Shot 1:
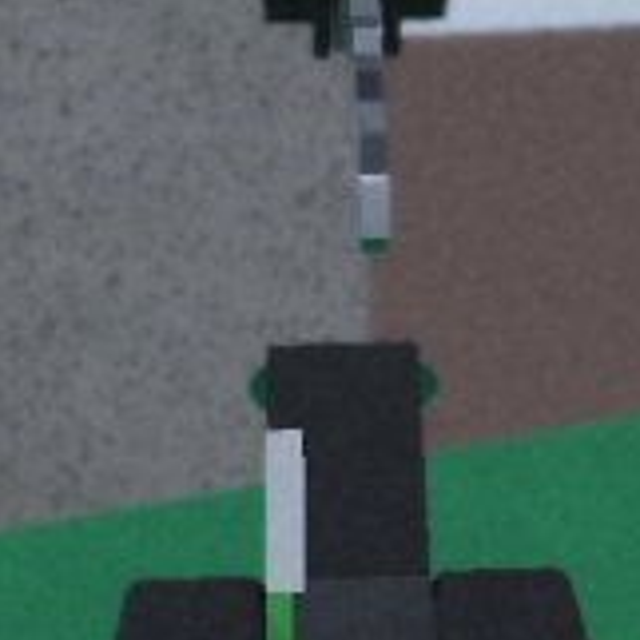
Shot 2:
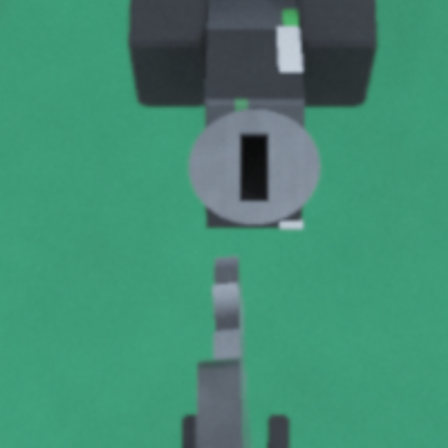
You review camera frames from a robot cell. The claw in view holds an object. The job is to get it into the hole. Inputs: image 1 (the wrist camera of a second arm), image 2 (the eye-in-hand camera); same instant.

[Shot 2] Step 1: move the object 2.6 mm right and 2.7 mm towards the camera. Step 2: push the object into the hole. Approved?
No. Twist the object 5 deg clockwise, as seen from its tail end. Then make that move, and push it straight in.
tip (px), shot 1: (374, 245)
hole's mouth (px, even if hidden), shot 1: (343, 387)
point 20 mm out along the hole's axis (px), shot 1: (337, 145)
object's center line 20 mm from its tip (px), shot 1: (362, 31)
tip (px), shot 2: (227, 266)
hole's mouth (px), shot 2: (254, 167)
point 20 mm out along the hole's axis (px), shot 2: (257, 289)
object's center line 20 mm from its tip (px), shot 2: (231, 415)
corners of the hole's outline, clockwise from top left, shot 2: (240, 133), (269, 133), (268, 200), (240, 200)
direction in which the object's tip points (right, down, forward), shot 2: [-0.02, -0.32, 0.95]
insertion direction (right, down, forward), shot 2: [0.00, -0.32, 0.95]
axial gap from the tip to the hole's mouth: 12.8 mm
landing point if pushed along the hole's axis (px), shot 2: (228, 190)
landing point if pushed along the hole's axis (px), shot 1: (380, 403)
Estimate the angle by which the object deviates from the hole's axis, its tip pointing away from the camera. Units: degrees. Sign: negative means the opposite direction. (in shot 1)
0
